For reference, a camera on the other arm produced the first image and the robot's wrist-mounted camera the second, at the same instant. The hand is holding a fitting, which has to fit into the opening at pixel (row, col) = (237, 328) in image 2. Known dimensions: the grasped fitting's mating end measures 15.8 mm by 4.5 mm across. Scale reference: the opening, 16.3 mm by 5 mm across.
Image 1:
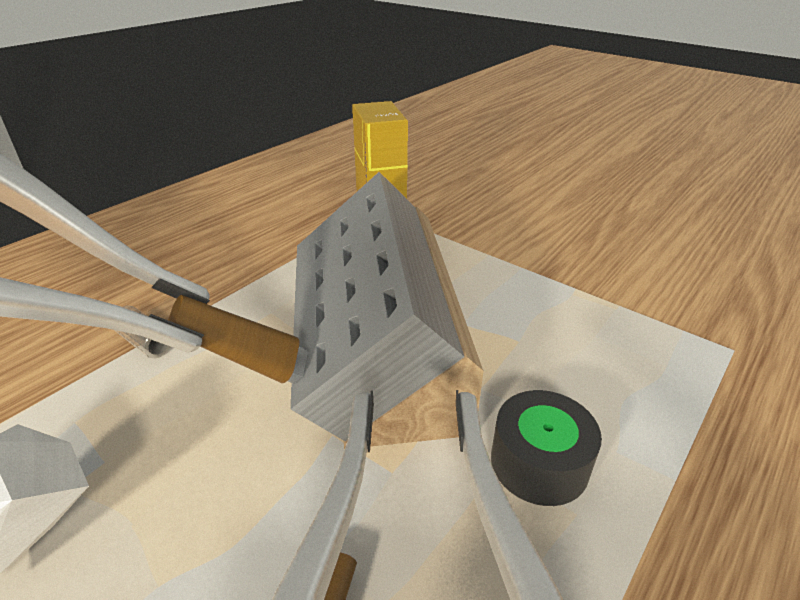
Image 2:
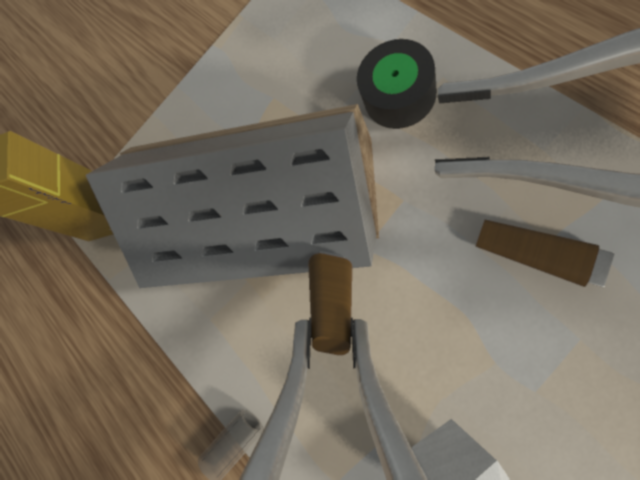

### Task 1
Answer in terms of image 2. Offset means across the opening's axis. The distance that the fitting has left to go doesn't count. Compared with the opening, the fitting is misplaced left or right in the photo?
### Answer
Right
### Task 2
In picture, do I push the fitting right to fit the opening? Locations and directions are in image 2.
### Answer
No
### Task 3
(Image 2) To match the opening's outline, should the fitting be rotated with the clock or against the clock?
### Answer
against
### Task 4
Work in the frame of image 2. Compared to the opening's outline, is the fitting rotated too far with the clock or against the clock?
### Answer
with
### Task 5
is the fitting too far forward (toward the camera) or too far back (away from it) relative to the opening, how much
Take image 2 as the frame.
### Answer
too far back, 8.2 mm
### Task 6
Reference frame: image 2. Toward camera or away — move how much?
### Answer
8.2 mm toward the camera.
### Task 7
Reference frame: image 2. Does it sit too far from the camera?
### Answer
Yes.
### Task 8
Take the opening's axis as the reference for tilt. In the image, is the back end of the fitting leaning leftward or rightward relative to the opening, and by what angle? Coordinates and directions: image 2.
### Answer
Rightward, 10°
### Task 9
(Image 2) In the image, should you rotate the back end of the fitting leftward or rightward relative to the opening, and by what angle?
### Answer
Leftward, 10°
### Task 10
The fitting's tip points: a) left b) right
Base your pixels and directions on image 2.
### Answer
a
